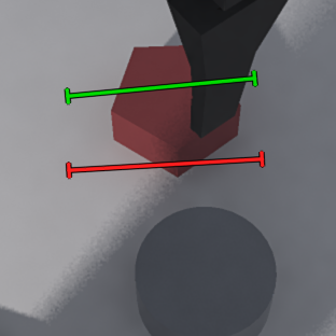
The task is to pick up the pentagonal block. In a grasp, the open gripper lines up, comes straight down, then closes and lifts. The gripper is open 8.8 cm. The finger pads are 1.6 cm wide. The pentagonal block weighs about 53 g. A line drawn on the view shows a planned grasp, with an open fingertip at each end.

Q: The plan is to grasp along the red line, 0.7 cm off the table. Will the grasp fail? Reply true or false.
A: true
